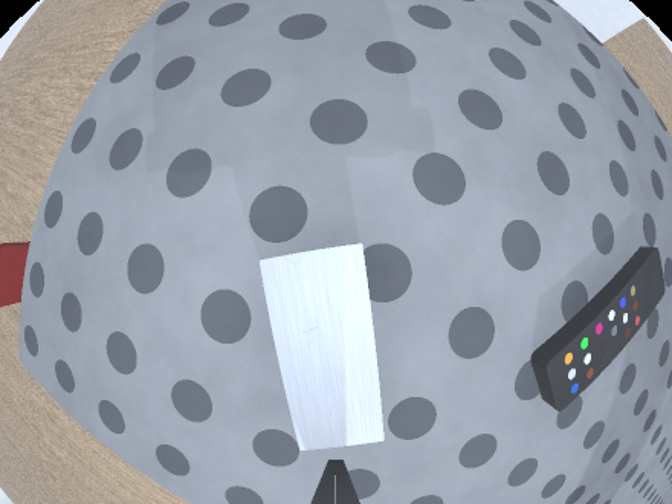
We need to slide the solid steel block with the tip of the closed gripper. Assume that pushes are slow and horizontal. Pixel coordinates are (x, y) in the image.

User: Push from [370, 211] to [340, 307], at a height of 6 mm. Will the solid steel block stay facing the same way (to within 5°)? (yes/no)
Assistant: yes
